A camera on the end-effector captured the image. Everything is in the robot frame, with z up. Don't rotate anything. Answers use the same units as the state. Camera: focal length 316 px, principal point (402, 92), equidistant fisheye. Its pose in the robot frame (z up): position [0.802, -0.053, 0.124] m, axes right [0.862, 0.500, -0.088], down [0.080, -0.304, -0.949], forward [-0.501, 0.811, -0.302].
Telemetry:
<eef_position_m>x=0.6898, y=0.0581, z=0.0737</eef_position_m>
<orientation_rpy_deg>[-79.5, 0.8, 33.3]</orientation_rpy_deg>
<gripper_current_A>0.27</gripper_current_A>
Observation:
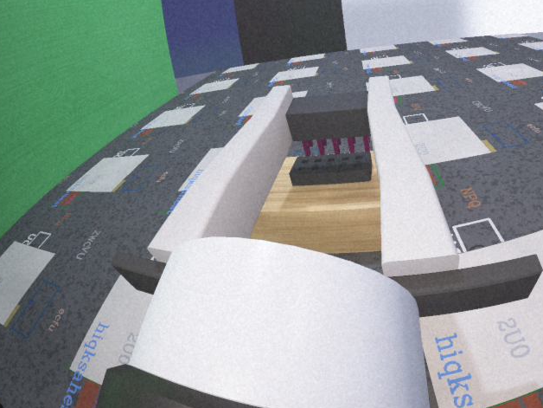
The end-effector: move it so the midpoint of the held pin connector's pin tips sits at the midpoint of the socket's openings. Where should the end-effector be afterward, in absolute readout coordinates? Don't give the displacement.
x=0.6831, y=0.0563, z=0.0640

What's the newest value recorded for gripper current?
0.27 A
